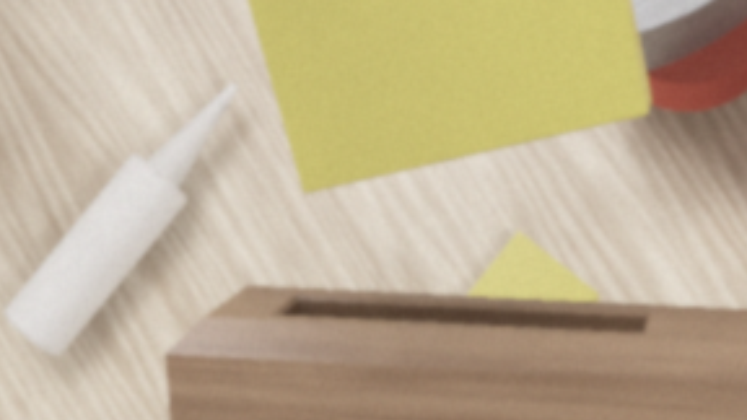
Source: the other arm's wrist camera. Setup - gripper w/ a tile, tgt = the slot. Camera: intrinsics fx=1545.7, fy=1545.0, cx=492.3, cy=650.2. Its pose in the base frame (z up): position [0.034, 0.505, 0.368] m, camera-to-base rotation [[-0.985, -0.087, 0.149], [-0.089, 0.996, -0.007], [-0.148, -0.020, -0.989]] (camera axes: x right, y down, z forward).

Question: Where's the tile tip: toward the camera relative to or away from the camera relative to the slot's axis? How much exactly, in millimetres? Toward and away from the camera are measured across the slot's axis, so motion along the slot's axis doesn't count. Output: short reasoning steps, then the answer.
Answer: Leading end at [476, 149], slot at [464, 313]
Gap along the axis ≈ 11.0 mm
Pushed straight in, it lands at [474, 306]
Its miss has a component of 7.1 px away from the camera
Scale that way ≈ 3.11 px/mm
Offset = 7.1 / 3.11 = 2.3 mm
Answer: Away, 2.3 mm
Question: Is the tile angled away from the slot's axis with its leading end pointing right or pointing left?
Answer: Right
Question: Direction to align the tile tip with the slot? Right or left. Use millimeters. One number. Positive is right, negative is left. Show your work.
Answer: Leading end at [476, 149], slot at [464, 313]
Gap along the axis ≈ 11.0 mm
Pushed straight in, it lands at [474, 306]
Its miss has a component of 10.7 px right
Scale that way ≈ 13.73 px/mm
Offset = 10.7 / 13.73 = 0.8 mm
Answer: -0.8
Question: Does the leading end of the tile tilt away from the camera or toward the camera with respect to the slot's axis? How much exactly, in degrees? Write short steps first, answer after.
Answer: If it were straight, the tile would be seen about 83° from end-on
It's seen about 82° from end-on
Its rear end leans 83 - 82 = 1° toward the camera, so its leading end points away from the camera
Answer: Away, 1°
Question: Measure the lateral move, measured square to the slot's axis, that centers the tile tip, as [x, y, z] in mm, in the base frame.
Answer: [0.3, 1.0, 2.1]
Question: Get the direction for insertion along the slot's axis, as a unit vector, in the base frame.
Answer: [0.00, 0.90, -0.44]
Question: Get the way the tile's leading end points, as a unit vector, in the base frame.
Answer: [-0.25, 0.85, -0.47]
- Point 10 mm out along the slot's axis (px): [465, 169]
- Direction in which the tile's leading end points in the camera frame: [0.24, 0.87, 0.43]
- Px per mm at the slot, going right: 13.9
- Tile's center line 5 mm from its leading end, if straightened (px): [477, 74]
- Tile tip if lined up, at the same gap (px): [465, 154]
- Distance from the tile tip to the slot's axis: 2.4 mm
